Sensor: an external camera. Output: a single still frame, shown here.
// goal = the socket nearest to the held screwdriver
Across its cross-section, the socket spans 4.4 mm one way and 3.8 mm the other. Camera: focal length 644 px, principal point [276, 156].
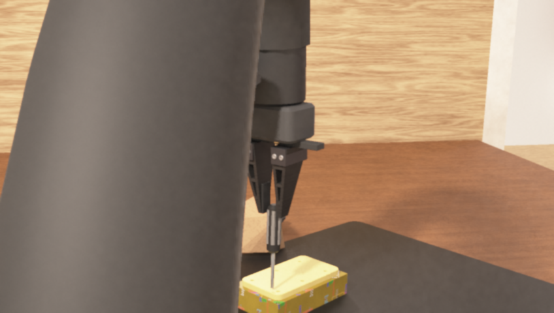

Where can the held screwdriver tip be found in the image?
[272, 288]

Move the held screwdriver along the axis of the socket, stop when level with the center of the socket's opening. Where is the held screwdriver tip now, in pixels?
[272, 290]

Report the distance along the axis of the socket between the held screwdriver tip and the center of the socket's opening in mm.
2.7 mm

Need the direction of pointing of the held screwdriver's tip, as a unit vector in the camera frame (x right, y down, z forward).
[-0.03, 0.98, 0.19]

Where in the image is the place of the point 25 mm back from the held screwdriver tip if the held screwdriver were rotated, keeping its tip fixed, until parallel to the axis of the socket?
[272, 265]

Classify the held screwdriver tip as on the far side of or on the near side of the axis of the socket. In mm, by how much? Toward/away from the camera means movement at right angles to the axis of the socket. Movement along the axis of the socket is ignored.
Hard to tell from this view: somewhere between 6.0 mm to the near side and 5.0 mm to the far side. I'd look again from closer, or from another side.

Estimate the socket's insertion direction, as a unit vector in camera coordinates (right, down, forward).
[-0.01, 0.97, 0.22]

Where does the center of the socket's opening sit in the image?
[278, 291]

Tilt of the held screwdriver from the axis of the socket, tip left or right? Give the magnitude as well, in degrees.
1° left

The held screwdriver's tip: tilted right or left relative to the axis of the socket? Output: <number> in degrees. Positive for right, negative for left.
-1
